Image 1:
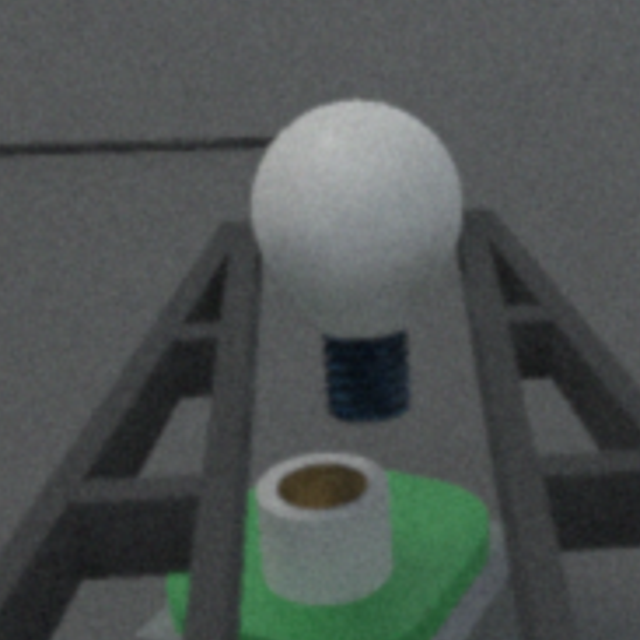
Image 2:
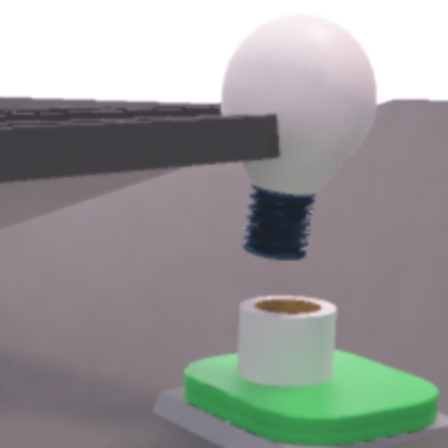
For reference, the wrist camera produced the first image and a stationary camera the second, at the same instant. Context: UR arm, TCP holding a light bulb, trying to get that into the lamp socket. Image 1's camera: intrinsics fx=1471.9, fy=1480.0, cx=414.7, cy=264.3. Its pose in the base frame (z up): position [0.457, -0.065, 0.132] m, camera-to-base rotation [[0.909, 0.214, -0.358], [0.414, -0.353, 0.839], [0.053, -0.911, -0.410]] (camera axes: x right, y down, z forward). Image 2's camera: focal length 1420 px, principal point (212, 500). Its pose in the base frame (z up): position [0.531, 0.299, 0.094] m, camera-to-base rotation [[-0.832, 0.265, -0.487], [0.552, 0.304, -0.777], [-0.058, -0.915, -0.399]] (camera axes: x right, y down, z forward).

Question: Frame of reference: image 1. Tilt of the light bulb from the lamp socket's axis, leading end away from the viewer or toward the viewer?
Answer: Toward

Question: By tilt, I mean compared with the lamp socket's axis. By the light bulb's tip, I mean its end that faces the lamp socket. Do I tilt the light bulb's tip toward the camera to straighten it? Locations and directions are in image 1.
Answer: No.

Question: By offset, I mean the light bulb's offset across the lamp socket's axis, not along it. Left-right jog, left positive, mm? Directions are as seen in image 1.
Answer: 7.0 mm

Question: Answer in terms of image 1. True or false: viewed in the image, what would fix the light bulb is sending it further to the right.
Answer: False

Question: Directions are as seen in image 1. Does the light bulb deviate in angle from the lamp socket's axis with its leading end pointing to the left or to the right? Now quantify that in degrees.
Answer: 0°
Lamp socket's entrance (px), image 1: (322, 485)
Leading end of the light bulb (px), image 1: (369, 409)
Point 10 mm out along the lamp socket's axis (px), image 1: (318, 420)
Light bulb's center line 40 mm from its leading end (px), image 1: (351, 113)
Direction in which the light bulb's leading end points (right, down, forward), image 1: [0.05, 0.97, 0.25]
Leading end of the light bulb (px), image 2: (274, 252)
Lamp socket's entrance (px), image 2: (287, 306)
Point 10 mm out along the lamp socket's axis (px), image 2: (290, 253)
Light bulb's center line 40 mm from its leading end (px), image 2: (310, 22)
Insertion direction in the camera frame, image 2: [-0.03, 0.94, 0.35]
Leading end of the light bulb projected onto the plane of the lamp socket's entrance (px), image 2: (271, 313)
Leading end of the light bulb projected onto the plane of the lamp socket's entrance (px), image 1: (373, 482)
